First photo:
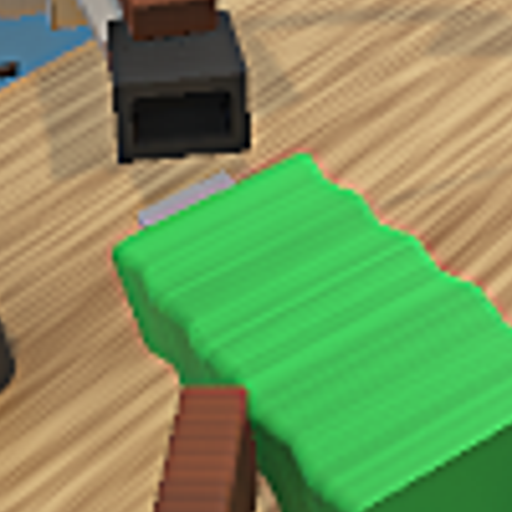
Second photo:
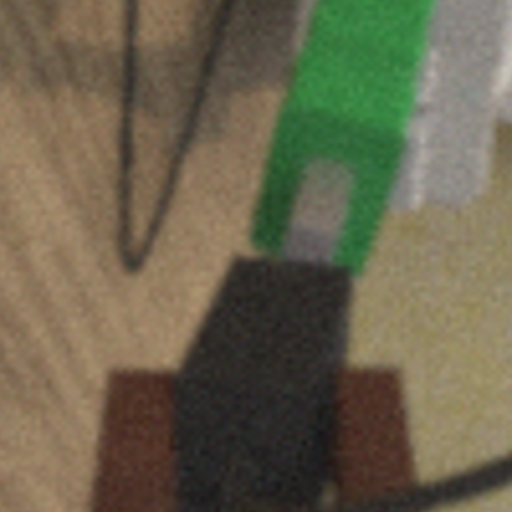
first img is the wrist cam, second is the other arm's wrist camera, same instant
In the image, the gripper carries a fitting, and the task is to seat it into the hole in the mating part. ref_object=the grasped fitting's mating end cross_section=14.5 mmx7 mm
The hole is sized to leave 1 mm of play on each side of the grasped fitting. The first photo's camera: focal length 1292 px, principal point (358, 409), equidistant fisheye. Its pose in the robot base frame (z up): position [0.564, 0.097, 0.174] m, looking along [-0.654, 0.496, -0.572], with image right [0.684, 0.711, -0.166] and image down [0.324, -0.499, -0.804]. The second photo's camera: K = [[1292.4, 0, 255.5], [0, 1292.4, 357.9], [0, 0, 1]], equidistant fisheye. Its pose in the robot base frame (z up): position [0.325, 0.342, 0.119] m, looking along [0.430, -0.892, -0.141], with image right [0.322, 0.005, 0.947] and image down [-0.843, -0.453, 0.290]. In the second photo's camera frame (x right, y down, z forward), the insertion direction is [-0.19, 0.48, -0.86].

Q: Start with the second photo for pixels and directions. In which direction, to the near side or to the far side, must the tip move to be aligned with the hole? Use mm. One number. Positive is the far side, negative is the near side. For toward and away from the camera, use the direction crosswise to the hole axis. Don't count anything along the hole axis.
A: -2.6

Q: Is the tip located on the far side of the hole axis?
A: yes

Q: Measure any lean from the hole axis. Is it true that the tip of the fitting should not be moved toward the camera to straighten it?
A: No

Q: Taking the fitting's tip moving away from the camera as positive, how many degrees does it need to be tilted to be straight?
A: -19°

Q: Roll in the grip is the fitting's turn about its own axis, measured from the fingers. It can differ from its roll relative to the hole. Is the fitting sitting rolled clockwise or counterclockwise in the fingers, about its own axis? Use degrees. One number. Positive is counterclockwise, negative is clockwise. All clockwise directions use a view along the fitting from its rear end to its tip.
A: 11

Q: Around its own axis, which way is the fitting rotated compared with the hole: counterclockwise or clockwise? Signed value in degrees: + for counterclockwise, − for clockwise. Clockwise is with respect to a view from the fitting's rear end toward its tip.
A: 13

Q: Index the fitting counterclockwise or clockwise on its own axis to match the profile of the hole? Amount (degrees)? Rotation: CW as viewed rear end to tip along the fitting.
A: 13° clockwise

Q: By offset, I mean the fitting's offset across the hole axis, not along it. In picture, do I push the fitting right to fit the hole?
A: Yes

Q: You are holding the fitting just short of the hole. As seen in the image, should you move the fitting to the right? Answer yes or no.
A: Yes
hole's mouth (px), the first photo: (182, 119)
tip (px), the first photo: (185, 211)
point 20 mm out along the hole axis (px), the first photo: (193, 175)
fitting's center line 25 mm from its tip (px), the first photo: (263, 287)
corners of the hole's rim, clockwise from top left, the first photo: (129, 98), (232, 89), (234, 139), (133, 148)
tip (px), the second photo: (305, 261)
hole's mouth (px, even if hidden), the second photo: (291, 338)
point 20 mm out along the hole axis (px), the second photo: (315, 270)
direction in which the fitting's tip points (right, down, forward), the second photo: [-0.21, 0.74, -0.64]
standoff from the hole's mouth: 26.4 mm
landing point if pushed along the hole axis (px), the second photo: (271, 350)
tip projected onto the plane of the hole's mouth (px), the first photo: (171, 133)

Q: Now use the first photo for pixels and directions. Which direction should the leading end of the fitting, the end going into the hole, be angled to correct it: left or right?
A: right
